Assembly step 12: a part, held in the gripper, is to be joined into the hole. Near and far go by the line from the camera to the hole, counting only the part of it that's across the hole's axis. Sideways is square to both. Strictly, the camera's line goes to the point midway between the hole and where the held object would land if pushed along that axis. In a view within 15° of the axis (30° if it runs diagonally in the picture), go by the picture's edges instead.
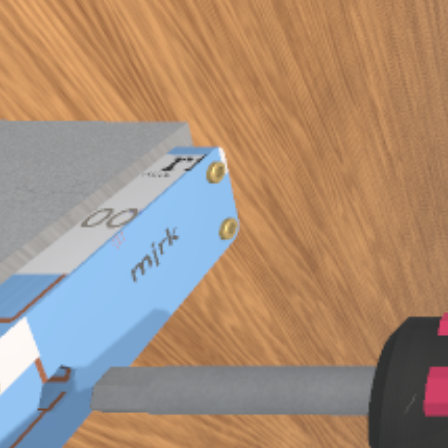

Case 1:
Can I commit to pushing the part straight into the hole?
Yes. It's lined up and straight, so guide it straight in.
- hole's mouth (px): (57, 388)
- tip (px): (104, 389)
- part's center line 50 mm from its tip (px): (383, 390)
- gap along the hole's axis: 8 mm
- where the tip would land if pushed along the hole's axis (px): (57, 388)
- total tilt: 0°
